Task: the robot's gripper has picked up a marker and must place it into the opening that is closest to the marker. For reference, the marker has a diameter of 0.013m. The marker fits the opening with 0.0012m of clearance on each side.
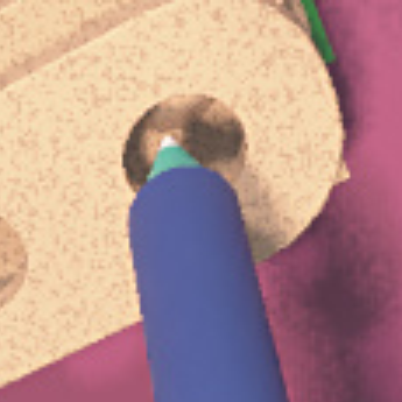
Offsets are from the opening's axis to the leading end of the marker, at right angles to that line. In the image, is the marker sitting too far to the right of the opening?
No

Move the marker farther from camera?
Yes
